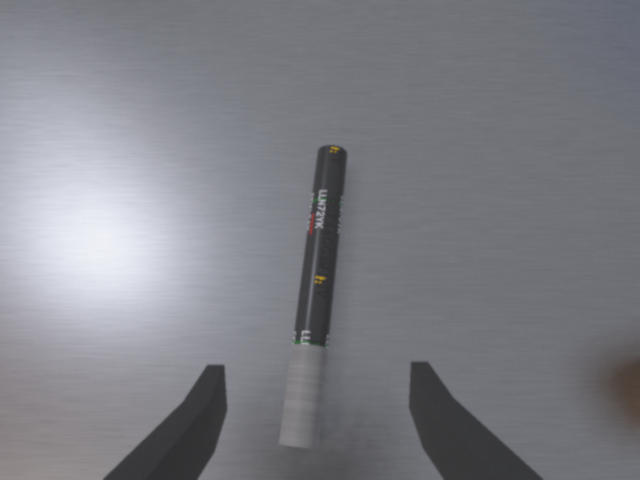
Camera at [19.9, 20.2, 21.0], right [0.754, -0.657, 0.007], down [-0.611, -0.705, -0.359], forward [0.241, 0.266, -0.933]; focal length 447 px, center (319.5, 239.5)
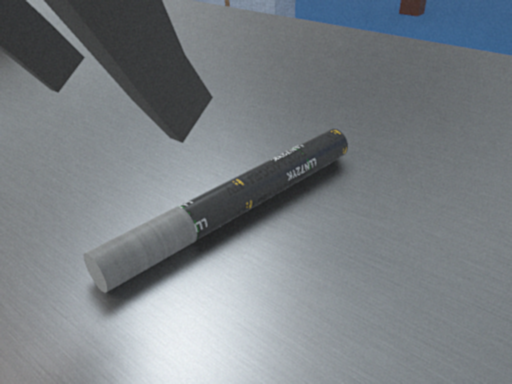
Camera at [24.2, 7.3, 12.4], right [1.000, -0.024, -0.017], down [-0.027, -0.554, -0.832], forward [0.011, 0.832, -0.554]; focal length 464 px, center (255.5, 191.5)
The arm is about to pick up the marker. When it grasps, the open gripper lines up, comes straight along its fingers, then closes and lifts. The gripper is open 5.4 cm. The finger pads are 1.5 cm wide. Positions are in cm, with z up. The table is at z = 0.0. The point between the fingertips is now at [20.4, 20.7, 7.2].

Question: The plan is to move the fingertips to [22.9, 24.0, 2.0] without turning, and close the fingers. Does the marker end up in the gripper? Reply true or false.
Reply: false

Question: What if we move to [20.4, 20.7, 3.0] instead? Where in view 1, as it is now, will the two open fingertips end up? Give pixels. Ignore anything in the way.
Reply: [246, 393] and [388, 391]

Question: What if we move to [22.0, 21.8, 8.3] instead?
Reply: [241, 318] and [429, 315]

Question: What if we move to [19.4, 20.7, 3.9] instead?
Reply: [223, 409] and [373, 407]
